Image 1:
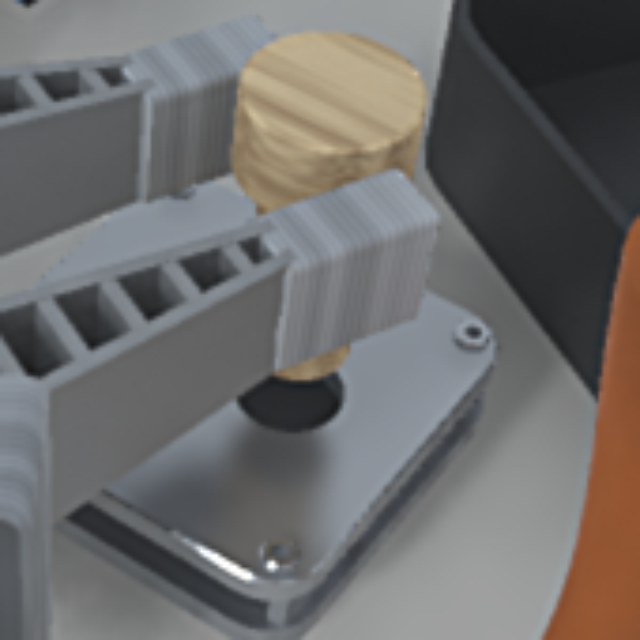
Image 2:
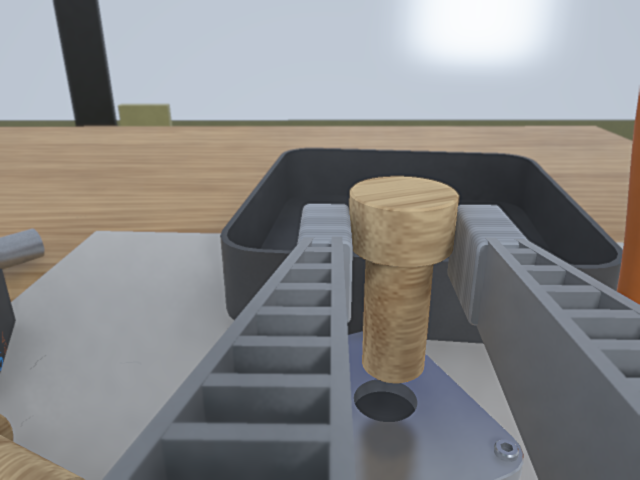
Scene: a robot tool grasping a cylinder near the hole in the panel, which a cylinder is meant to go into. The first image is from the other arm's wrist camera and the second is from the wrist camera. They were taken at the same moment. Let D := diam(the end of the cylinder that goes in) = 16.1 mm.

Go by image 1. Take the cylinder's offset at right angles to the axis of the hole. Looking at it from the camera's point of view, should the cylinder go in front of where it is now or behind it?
behind
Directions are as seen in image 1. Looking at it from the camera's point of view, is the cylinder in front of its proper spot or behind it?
front
